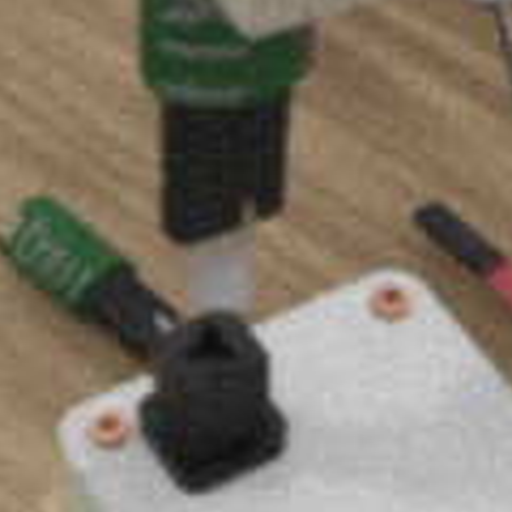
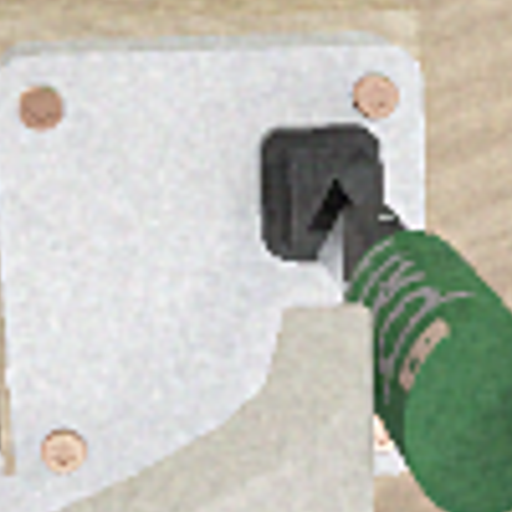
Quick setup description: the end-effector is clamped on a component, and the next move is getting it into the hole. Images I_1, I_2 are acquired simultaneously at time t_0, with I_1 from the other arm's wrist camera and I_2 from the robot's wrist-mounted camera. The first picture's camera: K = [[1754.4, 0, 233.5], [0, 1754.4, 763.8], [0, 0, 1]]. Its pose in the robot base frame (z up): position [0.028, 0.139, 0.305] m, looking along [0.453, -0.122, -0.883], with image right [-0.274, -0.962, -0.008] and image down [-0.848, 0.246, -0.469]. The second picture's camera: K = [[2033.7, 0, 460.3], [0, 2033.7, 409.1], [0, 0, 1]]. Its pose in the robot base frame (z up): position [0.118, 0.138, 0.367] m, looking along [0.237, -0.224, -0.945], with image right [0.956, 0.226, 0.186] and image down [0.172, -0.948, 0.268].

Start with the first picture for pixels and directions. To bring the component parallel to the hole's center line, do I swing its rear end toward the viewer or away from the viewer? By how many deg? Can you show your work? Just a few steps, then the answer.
If it were straight, the component would be seen about 43° from end-on
It's seen about 49° from end-on
Its rear end leans 49 - 43 = 6° away from the viewer, so its tip points toward the viewer
Final answer: 6 deg toward

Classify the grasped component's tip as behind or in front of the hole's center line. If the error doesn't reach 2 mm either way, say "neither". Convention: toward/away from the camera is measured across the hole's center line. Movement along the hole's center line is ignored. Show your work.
The first picture: tip at [219, 299], hole at [209, 346]
The second picture: tip at [345, 237], hole at [336, 213]
Let g be the gap along the axis, d the offset away from the first picture's camera, and s the offset to the right in the first picture
s ≈ 1.1 mm
In the first picture it looks 4.7 mm out along the axis: 0.66 g + 0.75 d = 4.7
In the second picture it looks 2.5 mm out along the axis: 0.22 g + 0.87 d + 0.45 s = 2.5
Solving: g = 6.3 mm, d = 0.7 mm
Final answer: neither
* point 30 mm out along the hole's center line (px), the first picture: [203, 126]
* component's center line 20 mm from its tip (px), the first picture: [224, 136]
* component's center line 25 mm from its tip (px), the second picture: [402, 312]
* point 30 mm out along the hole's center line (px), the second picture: [379, 272]
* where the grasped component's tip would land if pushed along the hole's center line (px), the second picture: [337, 225]
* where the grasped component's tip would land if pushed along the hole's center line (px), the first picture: [220, 341]

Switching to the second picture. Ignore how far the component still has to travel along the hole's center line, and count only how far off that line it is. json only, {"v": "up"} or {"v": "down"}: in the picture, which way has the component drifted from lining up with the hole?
{"v": "down"}
